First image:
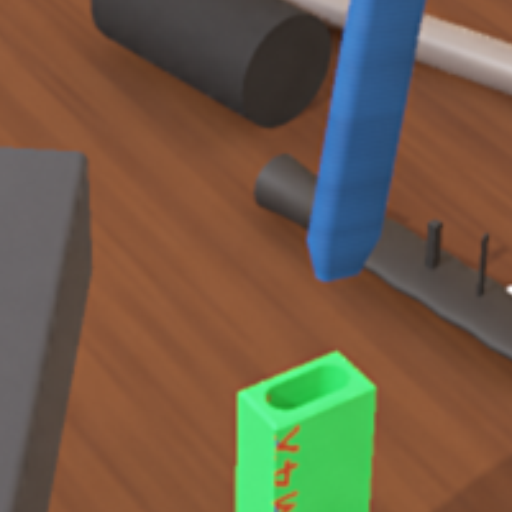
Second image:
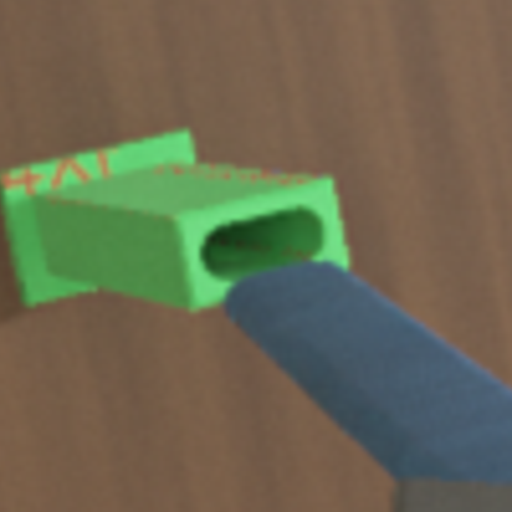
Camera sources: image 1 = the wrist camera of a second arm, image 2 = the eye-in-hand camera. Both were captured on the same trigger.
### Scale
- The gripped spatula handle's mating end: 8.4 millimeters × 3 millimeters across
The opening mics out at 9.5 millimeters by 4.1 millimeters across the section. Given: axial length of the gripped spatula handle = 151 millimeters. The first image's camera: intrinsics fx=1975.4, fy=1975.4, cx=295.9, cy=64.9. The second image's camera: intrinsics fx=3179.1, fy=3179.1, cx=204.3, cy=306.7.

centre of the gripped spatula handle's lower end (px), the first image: (337, 273)
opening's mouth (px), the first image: (307, 387)
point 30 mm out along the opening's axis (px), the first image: (316, 133)
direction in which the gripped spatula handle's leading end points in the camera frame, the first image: [-0.15, 0.91, 0.38]
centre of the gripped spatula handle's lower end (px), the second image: (273, 282)
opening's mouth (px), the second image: (263, 243)
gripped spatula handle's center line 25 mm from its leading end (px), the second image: (351, 347)
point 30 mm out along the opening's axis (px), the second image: (432, 272)
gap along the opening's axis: 11.8 mm
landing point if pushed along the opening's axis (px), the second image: (214, 270)
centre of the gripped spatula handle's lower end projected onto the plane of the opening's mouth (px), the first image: (333, 368)
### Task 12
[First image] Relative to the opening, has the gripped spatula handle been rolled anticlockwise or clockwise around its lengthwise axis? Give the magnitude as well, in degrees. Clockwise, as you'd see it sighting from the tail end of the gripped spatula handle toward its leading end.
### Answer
1.6° anticlockwise
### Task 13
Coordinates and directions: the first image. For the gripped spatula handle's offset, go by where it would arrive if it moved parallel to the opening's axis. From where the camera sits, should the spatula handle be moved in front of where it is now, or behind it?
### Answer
in front
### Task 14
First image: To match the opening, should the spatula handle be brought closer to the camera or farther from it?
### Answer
Closer
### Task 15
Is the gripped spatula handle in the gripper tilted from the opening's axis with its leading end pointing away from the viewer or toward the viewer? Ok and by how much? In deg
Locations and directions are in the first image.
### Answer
8.3° toward
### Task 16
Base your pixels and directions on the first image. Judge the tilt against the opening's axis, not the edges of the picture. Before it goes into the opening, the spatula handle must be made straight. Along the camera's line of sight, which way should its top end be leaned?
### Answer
Toward the camera
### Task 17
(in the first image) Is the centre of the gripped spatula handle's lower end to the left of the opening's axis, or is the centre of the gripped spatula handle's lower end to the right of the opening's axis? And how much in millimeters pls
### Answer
2.5 mm right
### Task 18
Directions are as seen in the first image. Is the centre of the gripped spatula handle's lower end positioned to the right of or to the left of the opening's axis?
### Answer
right
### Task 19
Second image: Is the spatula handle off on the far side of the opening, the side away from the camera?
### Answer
No
